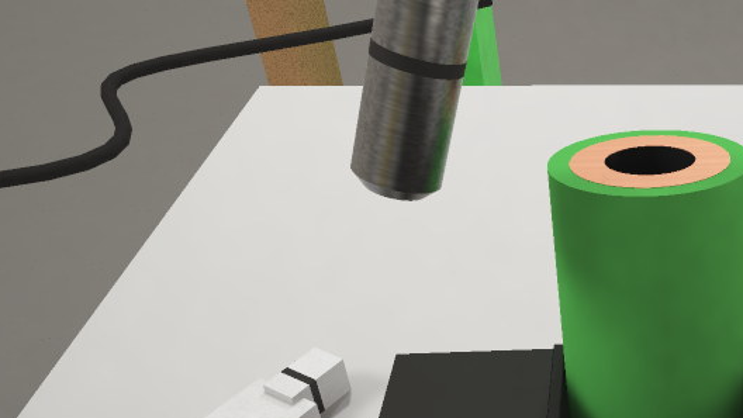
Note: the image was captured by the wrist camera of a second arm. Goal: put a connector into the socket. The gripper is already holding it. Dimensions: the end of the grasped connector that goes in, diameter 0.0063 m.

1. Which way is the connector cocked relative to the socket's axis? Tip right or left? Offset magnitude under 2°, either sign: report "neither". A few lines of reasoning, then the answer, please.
Tip at [394, 188]
10 mm back along its center line: [419, 48]
If it were straight, that would be at [370, 43]
The difference has a component of 47.8 px right
At about 15.3 px/mm, that's 47.8 / 15.3 = 3.1 mm
Its rear end leans asin(3.1 / 10) = 18° that way, so its tip points left
=> left
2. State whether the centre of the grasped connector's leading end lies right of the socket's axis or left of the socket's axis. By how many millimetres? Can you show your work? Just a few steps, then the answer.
Tip at [394, 188], socket at [650, 160]
Gap along the axis ≈ 0.8 mm
Pushed straight in, it lands at [396, 199]
Its miss has a component of 256.1 px left
Scale that way ≈ 13.57 px/mm
Offset = 256.1 / 13.57 = 18.9 mm
=> left, 18.9 mm
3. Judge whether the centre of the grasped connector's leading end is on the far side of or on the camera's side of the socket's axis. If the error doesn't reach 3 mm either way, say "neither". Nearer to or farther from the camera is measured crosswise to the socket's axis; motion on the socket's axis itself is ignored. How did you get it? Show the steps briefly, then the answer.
Tip at [394, 188], socket at [650, 160]
Gap along the axis ≈ 0.8 mm
Pushed straight in, it lands at [396, 199]
Its miss has a component of 20.2 px towards the camera
Scale that way ≈ 4.46 px/mm
Offset = 20.2 / 4.46 = 4.5 mm
=> camera's side
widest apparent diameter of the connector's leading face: 65 px
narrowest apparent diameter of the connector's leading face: 21 px
